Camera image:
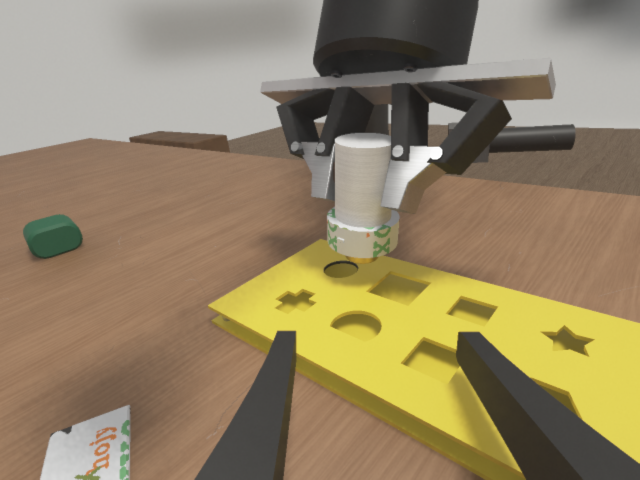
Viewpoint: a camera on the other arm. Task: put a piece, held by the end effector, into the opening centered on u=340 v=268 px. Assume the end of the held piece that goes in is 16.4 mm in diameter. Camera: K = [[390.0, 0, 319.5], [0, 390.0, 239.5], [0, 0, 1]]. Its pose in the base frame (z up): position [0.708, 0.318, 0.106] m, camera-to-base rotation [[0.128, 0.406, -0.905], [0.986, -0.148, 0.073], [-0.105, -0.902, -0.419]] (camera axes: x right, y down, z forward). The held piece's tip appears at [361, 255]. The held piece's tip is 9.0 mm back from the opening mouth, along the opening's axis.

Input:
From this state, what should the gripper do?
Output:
Tilt the piece's rear end 5° left and 3° farther from the camera, pivoting on its bottom. Shift the piece 10.8 mm left and 4.3 mm farther from the camera. Then push it straight in.
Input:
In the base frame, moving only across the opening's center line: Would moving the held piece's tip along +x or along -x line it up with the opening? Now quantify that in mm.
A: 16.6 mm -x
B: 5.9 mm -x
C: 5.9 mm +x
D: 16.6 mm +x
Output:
B
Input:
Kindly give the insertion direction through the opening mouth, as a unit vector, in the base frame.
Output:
[0.00, 0.00, -1.00]
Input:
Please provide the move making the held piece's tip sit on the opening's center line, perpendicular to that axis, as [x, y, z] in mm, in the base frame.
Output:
[-5.9, -9.9, 0.0]
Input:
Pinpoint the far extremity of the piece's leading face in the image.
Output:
[360, 247]
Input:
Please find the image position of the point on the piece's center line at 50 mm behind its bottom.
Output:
[365, 152]
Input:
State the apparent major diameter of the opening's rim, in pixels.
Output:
34 px
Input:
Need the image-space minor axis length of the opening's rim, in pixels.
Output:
17 px
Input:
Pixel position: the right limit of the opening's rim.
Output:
[357, 267]
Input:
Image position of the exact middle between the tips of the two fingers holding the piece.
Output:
[361, 205]
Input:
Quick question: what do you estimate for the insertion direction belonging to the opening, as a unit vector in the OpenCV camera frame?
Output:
[0.10, 0.90, 0.42]
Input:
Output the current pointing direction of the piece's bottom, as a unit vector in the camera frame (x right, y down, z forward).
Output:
[0.02, 0.88, 0.48]
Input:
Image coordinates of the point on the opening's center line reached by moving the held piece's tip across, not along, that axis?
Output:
[339, 252]
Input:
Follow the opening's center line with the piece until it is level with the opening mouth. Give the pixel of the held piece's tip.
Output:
[362, 271]
